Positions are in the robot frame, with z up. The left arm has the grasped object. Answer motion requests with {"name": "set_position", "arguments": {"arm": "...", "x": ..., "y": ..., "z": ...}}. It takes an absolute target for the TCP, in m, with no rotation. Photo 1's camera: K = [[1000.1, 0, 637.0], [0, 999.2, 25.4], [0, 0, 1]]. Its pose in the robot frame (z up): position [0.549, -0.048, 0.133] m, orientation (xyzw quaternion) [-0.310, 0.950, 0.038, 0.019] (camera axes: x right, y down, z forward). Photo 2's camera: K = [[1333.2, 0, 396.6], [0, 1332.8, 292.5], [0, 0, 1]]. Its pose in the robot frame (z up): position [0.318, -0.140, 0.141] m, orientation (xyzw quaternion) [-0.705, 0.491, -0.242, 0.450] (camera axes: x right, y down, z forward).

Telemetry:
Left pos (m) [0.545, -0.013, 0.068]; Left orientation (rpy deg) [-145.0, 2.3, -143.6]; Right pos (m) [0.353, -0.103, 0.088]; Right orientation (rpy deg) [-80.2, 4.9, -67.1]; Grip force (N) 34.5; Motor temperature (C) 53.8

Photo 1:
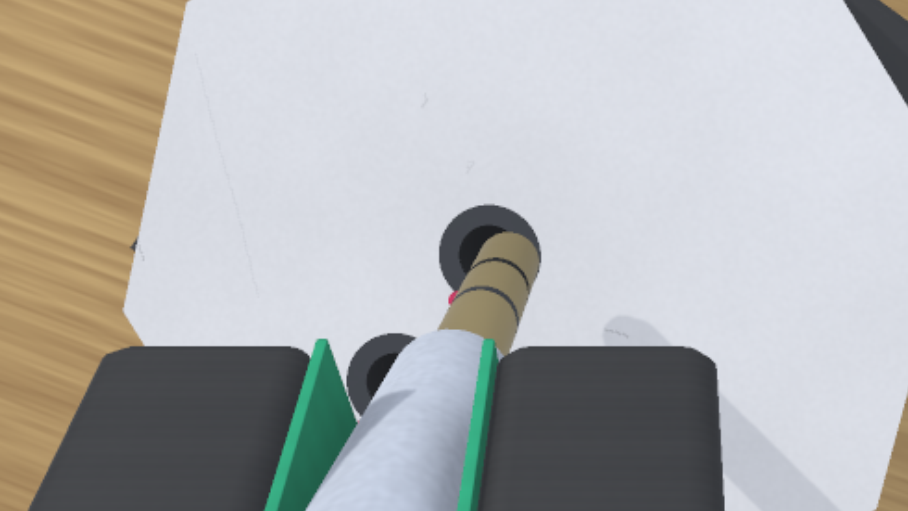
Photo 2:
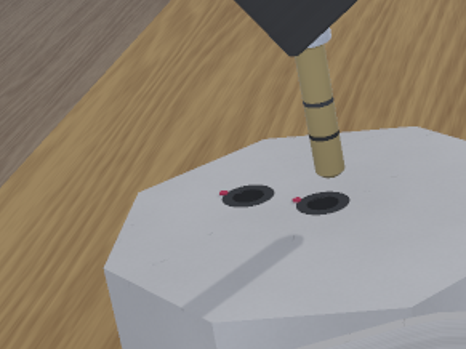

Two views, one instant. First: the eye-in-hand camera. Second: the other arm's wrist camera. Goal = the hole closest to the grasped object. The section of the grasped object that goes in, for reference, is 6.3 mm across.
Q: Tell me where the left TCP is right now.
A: [0.545, -0.013, 0.068]
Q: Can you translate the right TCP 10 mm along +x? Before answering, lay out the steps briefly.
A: Now at [0.353, -0.103, 0.088]
Move by [0.010, 0.000, 0.000]
x: 0.353 + 0.010 = 0.363
y: -0.103 + 0.000 = -0.103
z: 0.088 + 0.000 = 0.088
Answer: {"name": "set_position", "arguments": {"arm": "right", "x": 0.363, "y": -0.103, "z": 0.088}}
